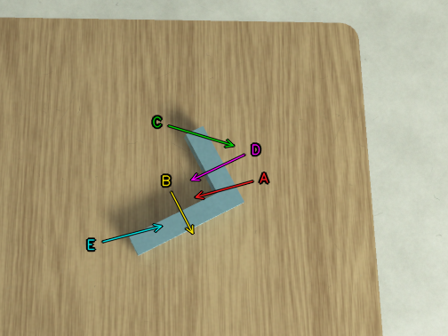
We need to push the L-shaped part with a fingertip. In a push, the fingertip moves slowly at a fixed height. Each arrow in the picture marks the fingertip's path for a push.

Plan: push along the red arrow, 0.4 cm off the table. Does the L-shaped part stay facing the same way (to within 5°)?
Yes
